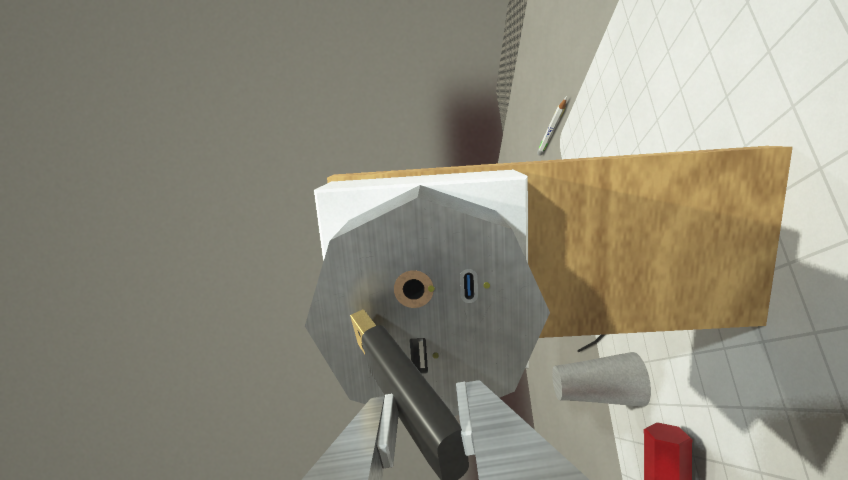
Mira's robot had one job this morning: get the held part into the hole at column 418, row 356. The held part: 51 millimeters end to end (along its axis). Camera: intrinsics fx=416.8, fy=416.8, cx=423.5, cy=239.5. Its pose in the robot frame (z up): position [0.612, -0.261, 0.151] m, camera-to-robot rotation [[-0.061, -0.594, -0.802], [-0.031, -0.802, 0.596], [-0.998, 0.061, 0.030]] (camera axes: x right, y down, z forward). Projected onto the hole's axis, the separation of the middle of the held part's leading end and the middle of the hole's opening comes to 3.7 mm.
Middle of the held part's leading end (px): (360, 326)
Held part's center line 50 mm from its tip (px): (450, 453)
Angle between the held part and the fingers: 32°
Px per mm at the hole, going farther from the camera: 2.8
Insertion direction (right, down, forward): [0.01, -0.25, 0.97]
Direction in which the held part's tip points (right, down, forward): [-0.50, -0.37, 0.78]
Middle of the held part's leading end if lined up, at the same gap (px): (418, 362)
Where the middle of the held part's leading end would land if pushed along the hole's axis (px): (362, 321)
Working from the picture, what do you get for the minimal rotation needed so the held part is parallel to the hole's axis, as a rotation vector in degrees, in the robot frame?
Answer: [-23, -19, 12]
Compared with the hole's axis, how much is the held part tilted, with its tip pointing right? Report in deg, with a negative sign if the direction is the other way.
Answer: -32
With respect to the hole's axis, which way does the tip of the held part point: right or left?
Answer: Left
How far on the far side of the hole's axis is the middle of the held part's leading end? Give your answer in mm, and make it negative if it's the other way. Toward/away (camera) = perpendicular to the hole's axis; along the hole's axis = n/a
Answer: -8.4
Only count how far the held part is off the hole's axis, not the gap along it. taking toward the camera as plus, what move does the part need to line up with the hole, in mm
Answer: -8.4 mm
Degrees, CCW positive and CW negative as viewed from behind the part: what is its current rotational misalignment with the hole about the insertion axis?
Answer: 7°
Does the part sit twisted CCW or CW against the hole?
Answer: It sits twisted 7° CCW.
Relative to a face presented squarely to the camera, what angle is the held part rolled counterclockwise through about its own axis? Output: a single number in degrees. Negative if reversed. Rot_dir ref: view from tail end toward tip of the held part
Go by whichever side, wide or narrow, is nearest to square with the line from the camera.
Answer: -15
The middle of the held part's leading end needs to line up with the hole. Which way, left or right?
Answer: Right
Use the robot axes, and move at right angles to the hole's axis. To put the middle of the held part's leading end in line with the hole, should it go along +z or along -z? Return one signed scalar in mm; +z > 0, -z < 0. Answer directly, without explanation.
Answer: -16.9
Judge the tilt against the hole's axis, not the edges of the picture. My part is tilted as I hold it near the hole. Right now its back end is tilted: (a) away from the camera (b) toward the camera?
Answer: a
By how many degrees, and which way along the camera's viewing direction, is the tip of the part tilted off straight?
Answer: 5° toward the camera
